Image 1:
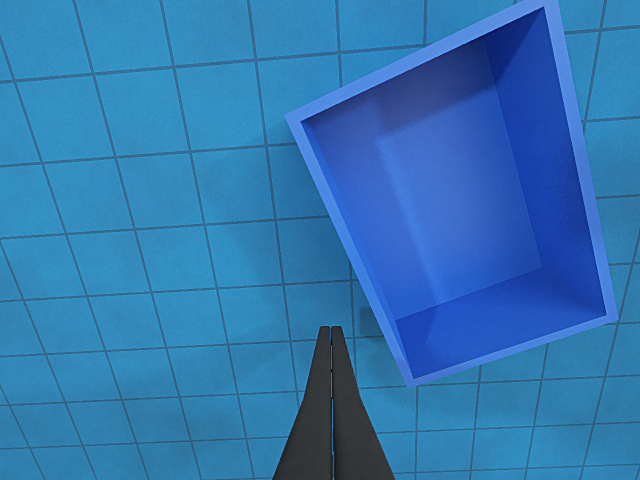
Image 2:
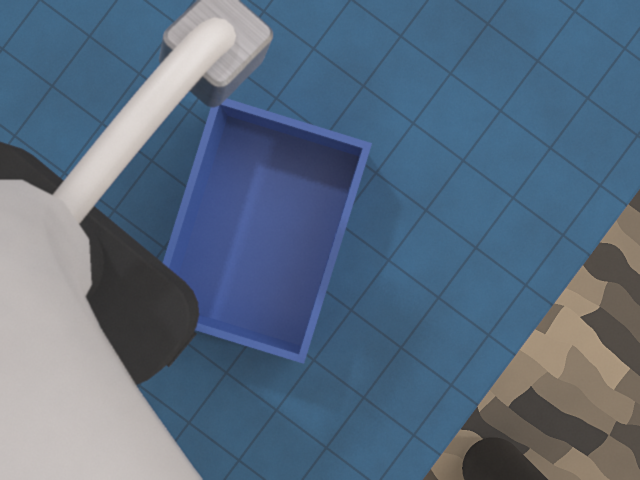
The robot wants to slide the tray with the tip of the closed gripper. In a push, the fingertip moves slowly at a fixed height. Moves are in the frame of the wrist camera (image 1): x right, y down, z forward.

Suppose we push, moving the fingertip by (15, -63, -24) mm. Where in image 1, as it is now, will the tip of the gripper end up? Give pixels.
(368, 202)

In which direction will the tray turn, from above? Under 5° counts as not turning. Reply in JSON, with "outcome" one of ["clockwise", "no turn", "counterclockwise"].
{"outcome": "clockwise"}

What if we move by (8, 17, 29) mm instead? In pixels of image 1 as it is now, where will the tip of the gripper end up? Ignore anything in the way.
(343, 355)

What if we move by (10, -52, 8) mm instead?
(349, 231)

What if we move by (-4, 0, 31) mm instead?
(322, 324)

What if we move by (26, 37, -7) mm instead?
(387, 425)
